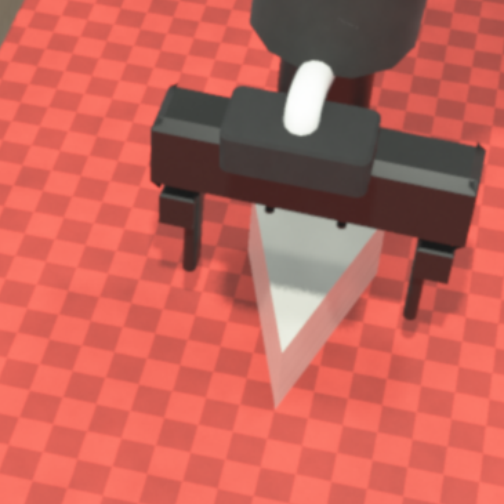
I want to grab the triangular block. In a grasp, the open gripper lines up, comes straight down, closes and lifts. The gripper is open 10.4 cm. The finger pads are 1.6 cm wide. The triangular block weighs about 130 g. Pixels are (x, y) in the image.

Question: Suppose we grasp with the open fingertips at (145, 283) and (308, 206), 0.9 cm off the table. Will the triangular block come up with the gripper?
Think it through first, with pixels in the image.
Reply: Way in: clear.
The fingers overlap it by 3.3 cm from their tips.
They only catch its edge, so the first finger pushes it aside.
Answer: No
